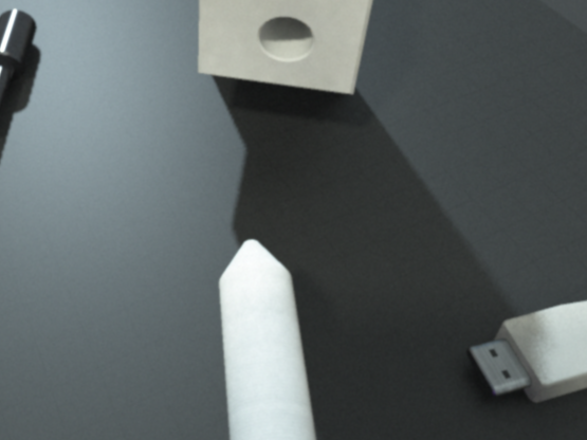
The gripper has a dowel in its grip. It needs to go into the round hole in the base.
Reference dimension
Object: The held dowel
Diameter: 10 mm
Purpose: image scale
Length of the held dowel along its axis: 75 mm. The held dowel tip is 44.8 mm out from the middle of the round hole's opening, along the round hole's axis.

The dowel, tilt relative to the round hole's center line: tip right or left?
left
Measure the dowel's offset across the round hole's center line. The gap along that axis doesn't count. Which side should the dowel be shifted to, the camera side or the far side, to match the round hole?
The camera side, 2.0 mm.
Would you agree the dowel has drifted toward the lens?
No
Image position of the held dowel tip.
[251, 244]
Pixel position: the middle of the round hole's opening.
[285, 39]
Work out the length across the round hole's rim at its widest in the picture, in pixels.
54 px
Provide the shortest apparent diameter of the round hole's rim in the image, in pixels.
41 px
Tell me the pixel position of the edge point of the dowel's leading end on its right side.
[258, 244]
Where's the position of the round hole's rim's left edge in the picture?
[259, 35]
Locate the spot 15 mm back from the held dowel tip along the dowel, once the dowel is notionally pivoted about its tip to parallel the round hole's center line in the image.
[235, 342]
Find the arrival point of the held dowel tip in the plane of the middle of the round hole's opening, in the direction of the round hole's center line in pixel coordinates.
[282, 47]
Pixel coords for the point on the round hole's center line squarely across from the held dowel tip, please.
[254, 237]
